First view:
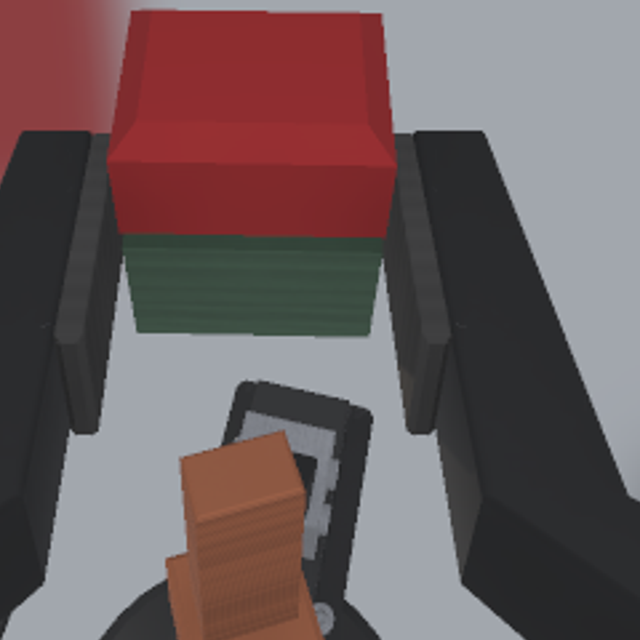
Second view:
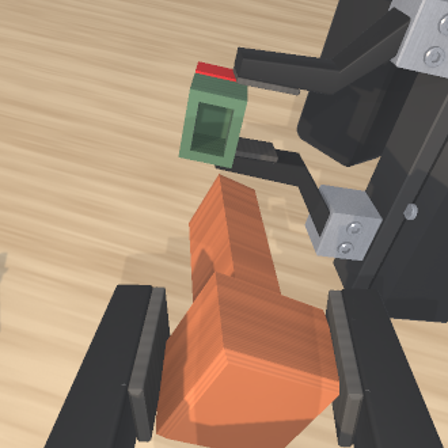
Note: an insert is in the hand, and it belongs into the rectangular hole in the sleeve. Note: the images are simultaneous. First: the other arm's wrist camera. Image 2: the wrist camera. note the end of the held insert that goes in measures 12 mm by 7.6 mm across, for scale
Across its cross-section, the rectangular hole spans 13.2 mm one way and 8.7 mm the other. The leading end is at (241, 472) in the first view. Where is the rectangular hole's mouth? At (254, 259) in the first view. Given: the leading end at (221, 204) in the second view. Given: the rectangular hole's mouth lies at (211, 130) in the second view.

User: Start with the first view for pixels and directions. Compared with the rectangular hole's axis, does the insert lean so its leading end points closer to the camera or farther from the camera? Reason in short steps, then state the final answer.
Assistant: Leading end at (241, 472)
30 mm back along its center line: (243, 598)
If it were straight, that would be at (244, 564)
The difference has a component of 35.3 px closer to the camera
At about 8.61 px/mm, that's 35.3 / 8.61 = 4.1 mm
Its back end leans asin(4.1 / 30) = 8° that way, so its leading end points farther from the camera
So: farther
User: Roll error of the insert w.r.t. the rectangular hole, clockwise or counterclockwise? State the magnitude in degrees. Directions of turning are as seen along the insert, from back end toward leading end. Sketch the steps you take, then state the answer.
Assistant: Across its leading end, its midline runs from (191, 486) to (290, 458)
Matched to the rectangular hole, that would run from (190, 471) to (292, 473)
So it's rolled about 18° clockwise
So: clockwise, 18°
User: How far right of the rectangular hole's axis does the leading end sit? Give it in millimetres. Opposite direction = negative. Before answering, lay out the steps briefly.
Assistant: Leading end at (241, 472), rectangular hole at (254, 259)
Gap along the axis ≈ 35.5 mm
Pushed straight in, it lands at (236, 301)
Its miss has a component of 19.3 px left
Scale that way ≈ 12.03 px/mm
Offset = 19.3 / 12.03 = 1.6 mm
So: -1.6
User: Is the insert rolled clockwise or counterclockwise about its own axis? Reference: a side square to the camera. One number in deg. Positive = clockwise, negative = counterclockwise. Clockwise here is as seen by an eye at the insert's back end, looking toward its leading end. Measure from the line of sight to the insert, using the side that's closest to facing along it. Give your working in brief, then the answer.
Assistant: Across its leading end, its midline runs from (191, 486) to (290, 458)
Square to the camera, that would run from (190, 473) to (292, 471)
So it's rolled about 15° clockwise
So: 15
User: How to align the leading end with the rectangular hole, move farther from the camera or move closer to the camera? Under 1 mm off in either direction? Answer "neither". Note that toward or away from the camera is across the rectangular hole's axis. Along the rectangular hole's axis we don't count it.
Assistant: farther
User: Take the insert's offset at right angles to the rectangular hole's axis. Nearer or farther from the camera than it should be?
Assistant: nearer
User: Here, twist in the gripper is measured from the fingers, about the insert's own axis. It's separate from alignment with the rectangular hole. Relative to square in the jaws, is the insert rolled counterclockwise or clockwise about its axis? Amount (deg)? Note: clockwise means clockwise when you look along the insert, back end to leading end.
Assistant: clockwise, 30°
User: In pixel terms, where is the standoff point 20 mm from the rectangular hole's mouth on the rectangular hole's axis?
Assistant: (255, 369)
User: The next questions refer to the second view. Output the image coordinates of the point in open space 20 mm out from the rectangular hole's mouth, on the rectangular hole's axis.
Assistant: (205, 168)
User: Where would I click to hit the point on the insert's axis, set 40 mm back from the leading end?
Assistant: (247, 382)
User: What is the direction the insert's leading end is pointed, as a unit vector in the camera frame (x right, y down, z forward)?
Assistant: [-0.11, -0.59, 0.80]
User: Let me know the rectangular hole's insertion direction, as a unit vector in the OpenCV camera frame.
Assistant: [0.03, -0.56, 0.83]
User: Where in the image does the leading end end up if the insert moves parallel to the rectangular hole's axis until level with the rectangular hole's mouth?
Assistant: (228, 128)
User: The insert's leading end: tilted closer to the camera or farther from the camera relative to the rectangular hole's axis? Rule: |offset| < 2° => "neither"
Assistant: neither
